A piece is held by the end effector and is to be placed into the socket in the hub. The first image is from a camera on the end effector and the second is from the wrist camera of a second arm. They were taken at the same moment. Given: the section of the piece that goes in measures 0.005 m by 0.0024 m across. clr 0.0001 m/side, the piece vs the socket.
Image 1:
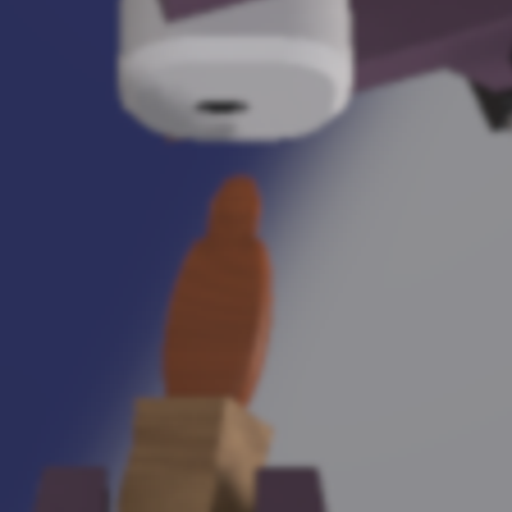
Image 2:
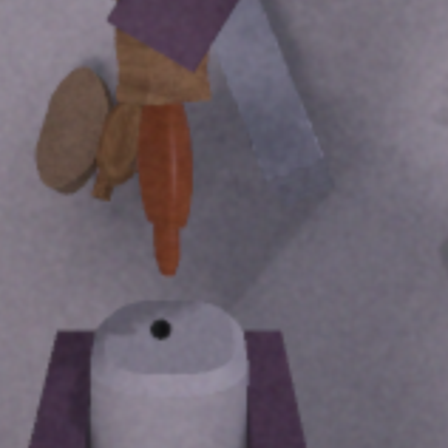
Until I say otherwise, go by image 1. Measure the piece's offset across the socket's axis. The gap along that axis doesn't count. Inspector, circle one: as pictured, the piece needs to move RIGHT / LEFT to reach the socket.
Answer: Left

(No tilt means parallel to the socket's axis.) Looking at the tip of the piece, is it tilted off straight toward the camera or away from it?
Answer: Toward

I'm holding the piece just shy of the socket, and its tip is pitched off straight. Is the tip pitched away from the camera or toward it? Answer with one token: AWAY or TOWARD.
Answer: TOWARD

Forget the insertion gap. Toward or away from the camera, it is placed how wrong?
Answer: Too much toward the camera

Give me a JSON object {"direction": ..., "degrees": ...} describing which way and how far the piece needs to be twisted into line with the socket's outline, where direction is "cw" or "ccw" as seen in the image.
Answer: {"direction": "cw", "degrees": 29}

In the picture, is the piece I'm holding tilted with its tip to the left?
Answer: No

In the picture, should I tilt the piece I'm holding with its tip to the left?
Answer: Yes

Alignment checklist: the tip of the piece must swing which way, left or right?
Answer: left
